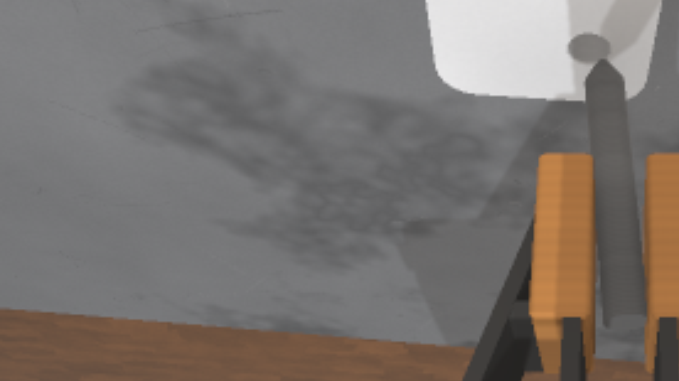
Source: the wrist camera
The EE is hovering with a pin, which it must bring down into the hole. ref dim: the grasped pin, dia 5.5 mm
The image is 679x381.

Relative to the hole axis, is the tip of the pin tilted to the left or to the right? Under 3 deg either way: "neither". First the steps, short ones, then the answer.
Tip at (602, 62)
30 mm back along its center line: (620, 259)
If it were straight, that would be at (599, 252)
The difference has a component of 21.5 px to the right
At about 8.31 px/mm, that's 21.5 / 8.31 = 2.6 mm
Its rear end leans asin(2.6 / 30) = 5° that way, so its tip points to the left
So: left

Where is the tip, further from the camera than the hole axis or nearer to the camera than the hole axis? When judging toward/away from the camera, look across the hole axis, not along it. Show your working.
Tip at (602, 62), hole at (589, 49)
Gap along the axis ≈ 0.2 mm
Pushed straight in, it lands at (602, 61)
Its miss has a component of 11.5 px further from the camera
Scale that way ≈ 5.04 px/mm
Offset = 11.5 / 5.04 = 2.3 mm
So: further

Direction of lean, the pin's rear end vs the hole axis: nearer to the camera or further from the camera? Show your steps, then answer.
If it were straight, the pin would be seen about 48° from end-on
It's seen about 52° from end-on
Its rear end leans 52 - 48 = 4° further from the camera, so its tip points nearer to the camera
So: further

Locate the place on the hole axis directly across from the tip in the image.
(589, 50)
